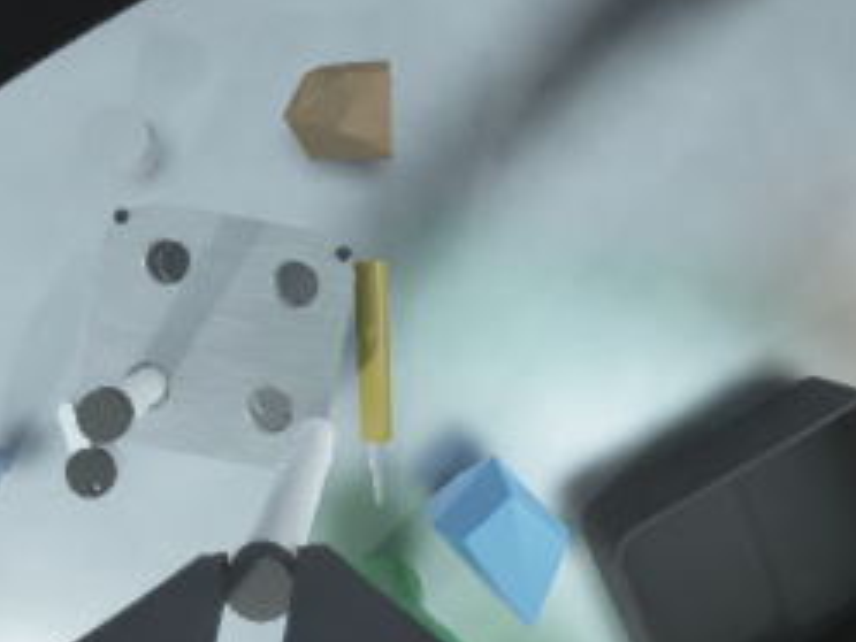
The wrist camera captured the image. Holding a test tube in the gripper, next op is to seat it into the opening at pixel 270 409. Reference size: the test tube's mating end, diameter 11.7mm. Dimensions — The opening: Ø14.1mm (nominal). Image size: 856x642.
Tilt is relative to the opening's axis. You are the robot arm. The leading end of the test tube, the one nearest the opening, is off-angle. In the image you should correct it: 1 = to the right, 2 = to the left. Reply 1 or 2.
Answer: 2
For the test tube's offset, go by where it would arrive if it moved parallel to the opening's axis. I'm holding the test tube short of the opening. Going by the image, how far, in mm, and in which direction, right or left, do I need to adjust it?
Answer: 14.7 mm, left
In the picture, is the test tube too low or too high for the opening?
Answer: It's too low in the picture.
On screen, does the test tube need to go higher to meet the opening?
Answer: Yes
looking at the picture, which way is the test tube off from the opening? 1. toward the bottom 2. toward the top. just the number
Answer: 1
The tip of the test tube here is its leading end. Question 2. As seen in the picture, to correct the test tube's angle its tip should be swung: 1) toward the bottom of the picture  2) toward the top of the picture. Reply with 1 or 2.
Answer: 1
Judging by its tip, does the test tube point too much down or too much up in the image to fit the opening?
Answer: up
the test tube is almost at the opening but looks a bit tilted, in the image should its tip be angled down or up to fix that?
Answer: its tip should be angled down.
